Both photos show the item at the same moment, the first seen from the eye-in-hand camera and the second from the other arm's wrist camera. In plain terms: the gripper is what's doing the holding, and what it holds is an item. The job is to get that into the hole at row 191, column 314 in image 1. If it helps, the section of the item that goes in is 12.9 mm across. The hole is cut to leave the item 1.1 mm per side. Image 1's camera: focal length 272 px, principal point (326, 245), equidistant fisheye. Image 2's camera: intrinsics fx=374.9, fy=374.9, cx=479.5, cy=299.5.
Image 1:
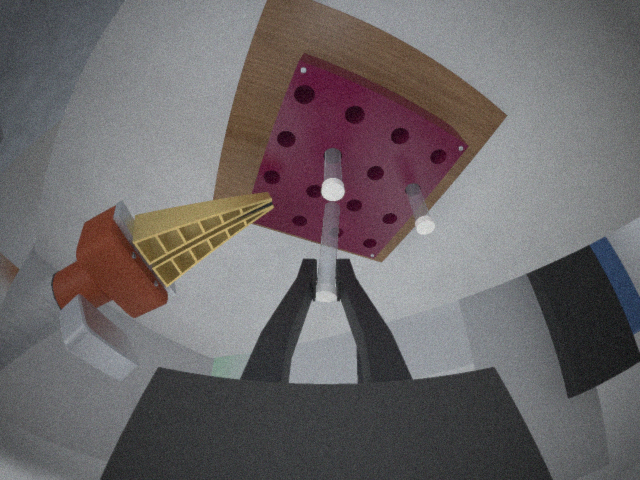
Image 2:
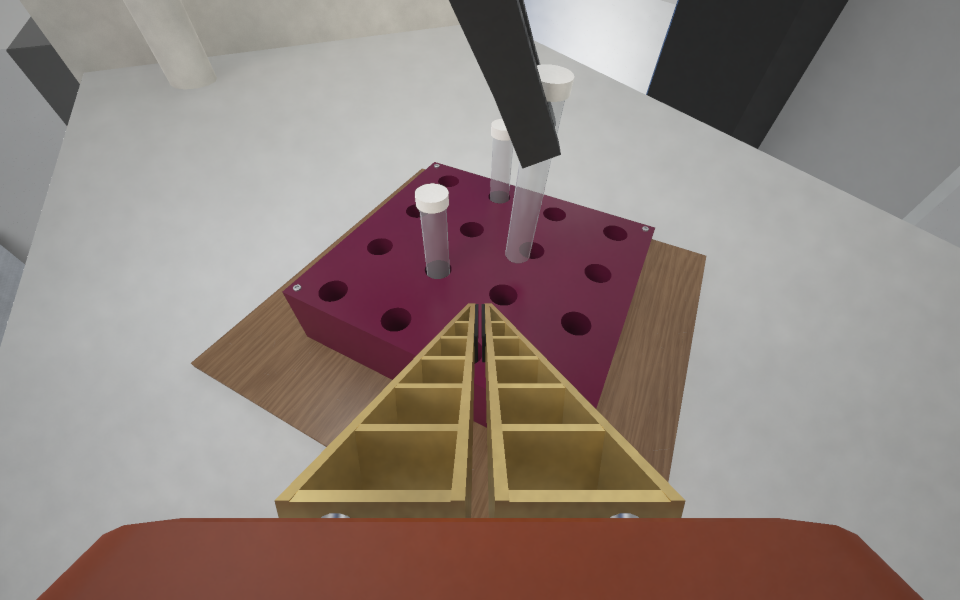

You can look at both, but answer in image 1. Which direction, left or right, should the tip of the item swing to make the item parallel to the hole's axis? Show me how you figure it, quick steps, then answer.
Tip at (332, 206)
50 mm back along its center line: (328, 251)
If it were straight, that would be at (332, 249)
The difference has a component of 3.5 px left
At about 1.33 px/mm, that's 3.5 / 1.33 = 2.6 mm
Its rear end leans asin(2.6 / 50) = 3° that way, so its tip points right
Answer: Left

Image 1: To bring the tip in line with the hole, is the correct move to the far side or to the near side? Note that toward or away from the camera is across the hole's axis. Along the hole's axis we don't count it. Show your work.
Image 1: tip at (332, 206), hole at (314, 191)
Image 2: tip at (517, 255), hole at (503, 294)
Let g be the gap along the axis, d the offset away from image 1's camera, and s the offset to the right in image 1
s ≈ 16.4 mm
In image 1 it looks 12.0 mm out along the axis: 0.6 g + 0.8 d - 0.04 s = 12.0
In image 2 it looks 5.2 mm across the axis (right is positive): 1.0 d - 0.01 s = 5.2
Solving: g = 13.9 mm, d = 5.4 mm
Answer: Near side

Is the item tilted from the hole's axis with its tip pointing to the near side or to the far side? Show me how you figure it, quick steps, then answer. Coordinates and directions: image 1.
Tip at (332, 206)
50 mm back along its center line: (328, 251)
If it were straight, that would be at (332, 249)
The difference has a component of 1.6 px to the far side
At about 0.86 px/mm, that's 1.6 / 0.86 = 1.9 mm
Its rear end leans asin(1.9 / 50) = 2° that way, so its tip points to the near side
Answer: Near side
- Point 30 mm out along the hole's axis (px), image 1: (312, 213)
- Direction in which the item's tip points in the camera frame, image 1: [0.07, -0.77, 0.63]
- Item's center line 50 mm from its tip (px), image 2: (532, 173)
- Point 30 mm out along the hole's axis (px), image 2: (507, 252)
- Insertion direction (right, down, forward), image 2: [-0.02, 0.65, 0.76]
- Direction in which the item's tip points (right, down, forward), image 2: [-0.05, 0.61, 0.79]
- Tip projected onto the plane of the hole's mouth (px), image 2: (514, 273)
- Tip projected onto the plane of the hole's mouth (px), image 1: (332, 196)

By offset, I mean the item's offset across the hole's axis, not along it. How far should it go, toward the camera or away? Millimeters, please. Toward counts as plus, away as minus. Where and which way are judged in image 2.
+16.6 mm

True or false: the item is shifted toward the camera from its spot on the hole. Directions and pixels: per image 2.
False
